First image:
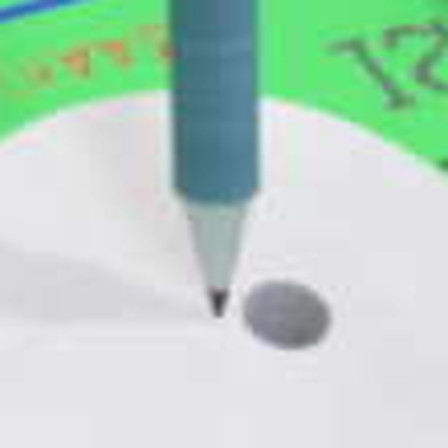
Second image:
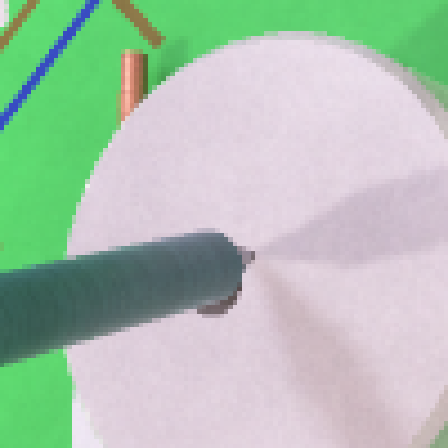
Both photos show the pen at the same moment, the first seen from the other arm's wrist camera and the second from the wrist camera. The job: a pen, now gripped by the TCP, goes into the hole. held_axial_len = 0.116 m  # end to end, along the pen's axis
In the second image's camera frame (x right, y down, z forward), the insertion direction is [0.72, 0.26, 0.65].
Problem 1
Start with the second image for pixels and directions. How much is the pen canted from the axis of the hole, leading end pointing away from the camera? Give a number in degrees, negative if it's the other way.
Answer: 17

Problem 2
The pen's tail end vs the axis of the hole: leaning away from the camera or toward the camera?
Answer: Toward

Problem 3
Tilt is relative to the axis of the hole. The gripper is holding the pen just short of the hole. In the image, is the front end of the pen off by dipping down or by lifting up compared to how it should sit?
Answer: up

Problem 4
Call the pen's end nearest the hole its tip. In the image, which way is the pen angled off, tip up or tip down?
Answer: Tip up

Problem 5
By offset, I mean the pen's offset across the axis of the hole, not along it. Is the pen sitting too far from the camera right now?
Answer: No

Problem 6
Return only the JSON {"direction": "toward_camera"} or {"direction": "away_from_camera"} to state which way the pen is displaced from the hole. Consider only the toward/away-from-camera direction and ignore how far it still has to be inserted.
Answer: {"direction": "toward_camera"}
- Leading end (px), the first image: (218, 316)
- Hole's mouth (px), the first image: (285, 314)
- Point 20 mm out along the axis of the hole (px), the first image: (312, 186)
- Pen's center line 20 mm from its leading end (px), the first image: (215, 151)
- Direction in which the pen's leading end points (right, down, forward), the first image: [0.06, 0.95, 0.30]
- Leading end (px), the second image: (252, 255)
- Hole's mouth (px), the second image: (213, 281)
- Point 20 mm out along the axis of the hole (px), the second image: (128, 256)
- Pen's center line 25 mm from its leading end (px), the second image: (181, 273)
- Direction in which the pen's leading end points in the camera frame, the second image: [0.55, 0.00, 0.83]
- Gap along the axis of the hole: 0 mm
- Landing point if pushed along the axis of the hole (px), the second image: (253, 255)
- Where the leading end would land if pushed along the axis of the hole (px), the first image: (218, 318)

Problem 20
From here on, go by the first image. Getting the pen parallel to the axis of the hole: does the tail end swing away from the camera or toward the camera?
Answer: Toward
